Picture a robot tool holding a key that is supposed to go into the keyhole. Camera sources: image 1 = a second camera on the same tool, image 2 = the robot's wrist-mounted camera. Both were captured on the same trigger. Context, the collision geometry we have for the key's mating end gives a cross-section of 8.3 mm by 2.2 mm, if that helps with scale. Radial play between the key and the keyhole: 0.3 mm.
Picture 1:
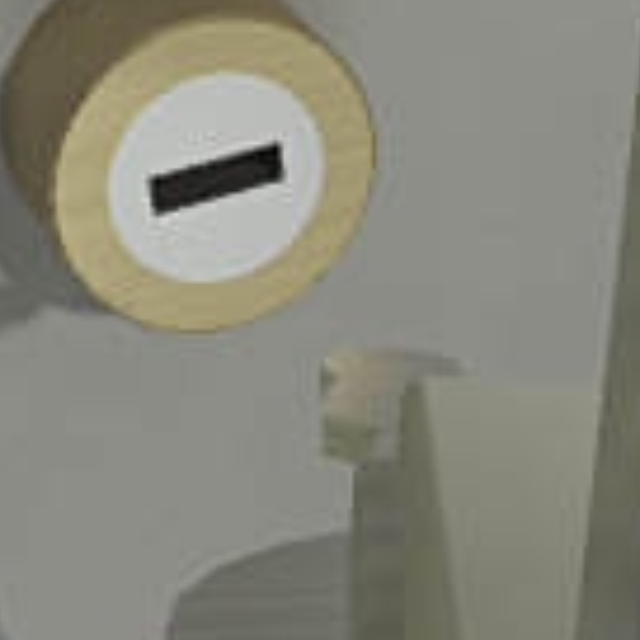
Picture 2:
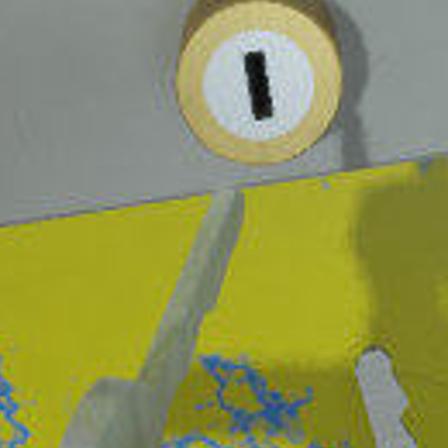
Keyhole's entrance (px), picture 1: (216, 178)
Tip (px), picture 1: (369, 366)
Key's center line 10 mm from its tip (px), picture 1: (392, 413)
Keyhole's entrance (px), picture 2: (258, 86)
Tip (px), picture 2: (235, 201)
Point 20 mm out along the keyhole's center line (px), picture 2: (256, 147)
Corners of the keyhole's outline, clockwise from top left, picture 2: (242, 53), (263, 49), (274, 117), (253, 121)
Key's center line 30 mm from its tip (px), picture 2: (158, 391)
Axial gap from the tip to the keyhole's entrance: 31 mm
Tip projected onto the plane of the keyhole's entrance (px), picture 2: (241, 98)
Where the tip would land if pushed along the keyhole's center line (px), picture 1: (193, 147)
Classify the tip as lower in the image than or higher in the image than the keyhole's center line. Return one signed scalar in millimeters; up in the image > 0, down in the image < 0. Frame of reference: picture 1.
2
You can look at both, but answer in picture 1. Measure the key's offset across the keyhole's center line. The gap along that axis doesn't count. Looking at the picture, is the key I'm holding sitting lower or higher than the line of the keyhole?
higher
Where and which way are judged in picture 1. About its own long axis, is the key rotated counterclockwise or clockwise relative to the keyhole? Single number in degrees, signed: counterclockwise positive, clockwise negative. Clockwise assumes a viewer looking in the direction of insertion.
-10
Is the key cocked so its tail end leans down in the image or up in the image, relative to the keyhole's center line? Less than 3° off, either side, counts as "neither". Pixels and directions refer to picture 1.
Up
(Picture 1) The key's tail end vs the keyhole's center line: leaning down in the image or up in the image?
Up
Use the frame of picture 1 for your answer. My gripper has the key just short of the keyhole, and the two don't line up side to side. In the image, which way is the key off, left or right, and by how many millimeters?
Left, 2 mm
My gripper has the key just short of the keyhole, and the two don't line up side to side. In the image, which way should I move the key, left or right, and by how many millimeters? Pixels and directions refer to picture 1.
Right, 2 mm
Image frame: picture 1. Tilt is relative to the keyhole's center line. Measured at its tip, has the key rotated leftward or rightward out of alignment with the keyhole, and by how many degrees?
Rightward, 13°
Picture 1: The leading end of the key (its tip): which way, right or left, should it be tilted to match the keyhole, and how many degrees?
Left, 13°
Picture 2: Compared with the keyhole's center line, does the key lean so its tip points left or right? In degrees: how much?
Right, 13°
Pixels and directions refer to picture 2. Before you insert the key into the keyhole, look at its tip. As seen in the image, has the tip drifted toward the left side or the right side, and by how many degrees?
The right side, 13 degrees
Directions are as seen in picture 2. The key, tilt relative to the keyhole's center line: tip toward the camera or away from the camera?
Toward
